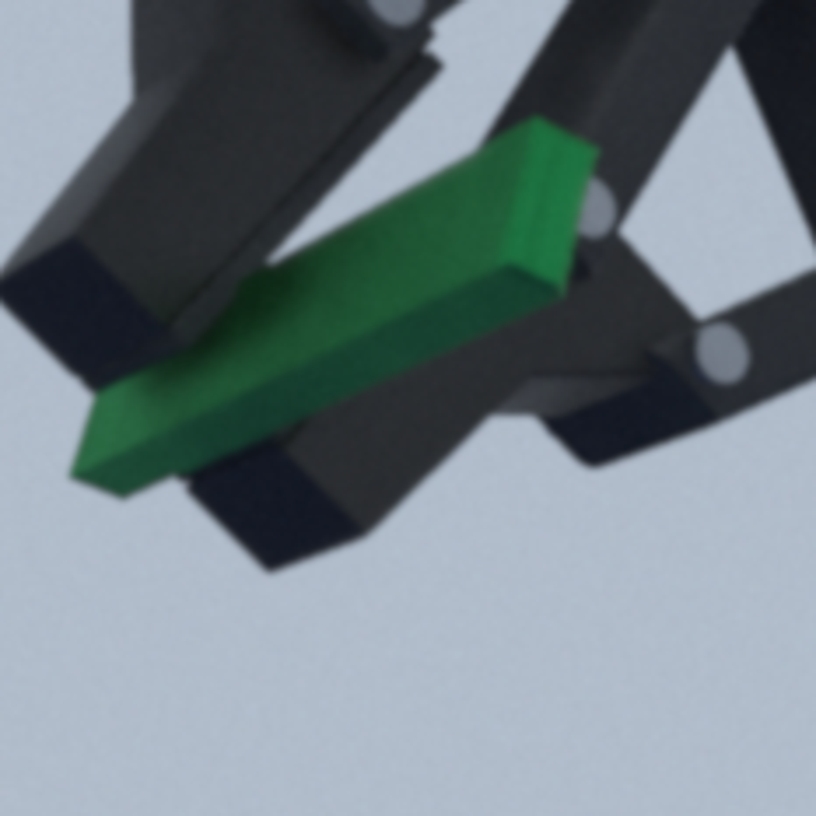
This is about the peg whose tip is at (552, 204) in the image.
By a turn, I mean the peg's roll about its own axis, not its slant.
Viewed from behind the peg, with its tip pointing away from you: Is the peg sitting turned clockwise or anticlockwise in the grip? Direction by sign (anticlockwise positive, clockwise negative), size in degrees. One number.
-24
